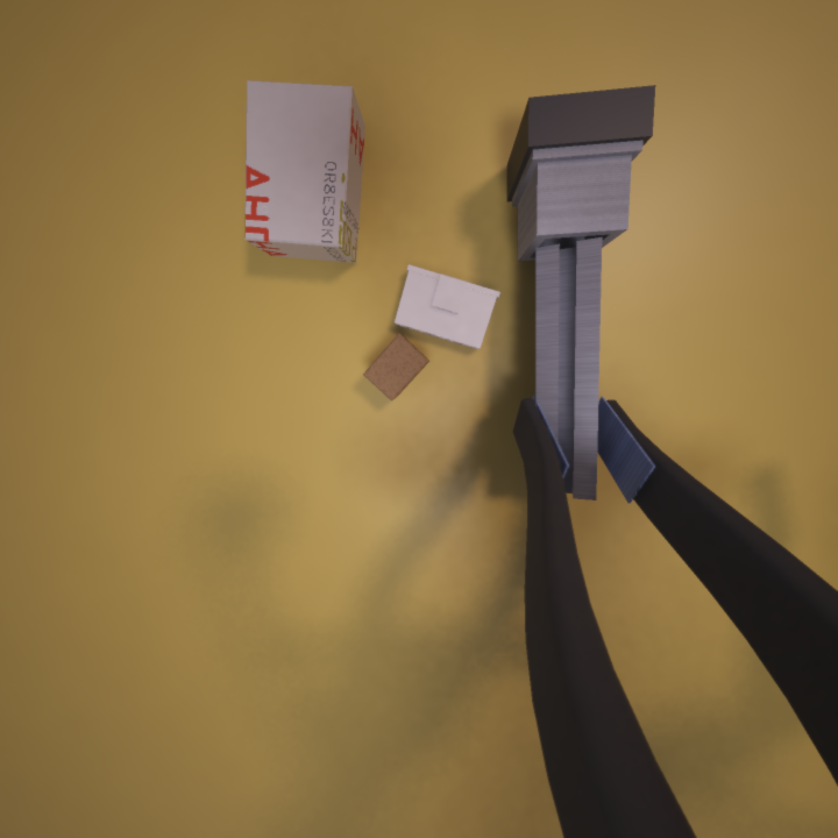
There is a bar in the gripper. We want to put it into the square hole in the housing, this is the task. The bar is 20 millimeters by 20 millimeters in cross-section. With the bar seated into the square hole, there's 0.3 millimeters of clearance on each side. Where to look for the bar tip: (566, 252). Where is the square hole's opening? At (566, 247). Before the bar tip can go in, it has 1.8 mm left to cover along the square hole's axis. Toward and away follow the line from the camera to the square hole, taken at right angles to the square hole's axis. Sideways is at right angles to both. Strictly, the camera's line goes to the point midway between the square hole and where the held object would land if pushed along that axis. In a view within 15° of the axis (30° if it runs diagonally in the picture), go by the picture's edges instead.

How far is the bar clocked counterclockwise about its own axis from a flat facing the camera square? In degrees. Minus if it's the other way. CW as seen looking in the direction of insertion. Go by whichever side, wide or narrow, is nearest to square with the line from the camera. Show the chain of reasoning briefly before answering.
Across its tip, its midline runs from (536, 257) to (597, 247)
Square to the camera, that would run from (536, 257) to (598, 247)
So it's rolled about 2° clockwise
Answer: -2
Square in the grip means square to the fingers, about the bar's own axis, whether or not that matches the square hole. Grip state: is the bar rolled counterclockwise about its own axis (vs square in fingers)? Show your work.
Across its tip, its midline runs from (536, 257) to (597, 247)
Square in the fingers, that would run from (538, 253) to (594, 251)
So it's rolled about 22° counterclockwise
Answer: yes
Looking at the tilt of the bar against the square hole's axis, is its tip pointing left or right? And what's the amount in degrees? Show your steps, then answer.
Tip at (566, 252)
50 mm back along its center line: (565, 393)
If it were straight, that would be at (563, 392)
The difference has a component of 1.9 px right
At about 2.89 px/mm, that's 1.9 / 2.89 = 0.7 mm
Its rear end leans asin(0.7 / 50) = 1° that way, so its tip points left
Answer: left, 1°
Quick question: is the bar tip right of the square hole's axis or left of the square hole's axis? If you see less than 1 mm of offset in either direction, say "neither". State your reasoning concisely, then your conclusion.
Tip at (566, 252), square hole at (566, 247)
Gap along the axis ≈ 1.8 mm
Pushed straight in, it lands at (566, 247)
Its miss has a component of 0.4 px right
Scale that way ≈ 3.1 px/mm
Offset = 0.4 / 3.1 = 0.1 mm
Answer: neither
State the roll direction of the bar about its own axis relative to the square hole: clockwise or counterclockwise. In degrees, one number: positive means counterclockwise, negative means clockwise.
16
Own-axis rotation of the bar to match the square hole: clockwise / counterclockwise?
clockwise
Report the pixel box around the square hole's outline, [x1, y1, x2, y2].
[529, 234, 610, 257]
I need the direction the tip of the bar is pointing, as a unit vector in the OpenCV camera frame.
[-0.04, -0.99, -0.11]
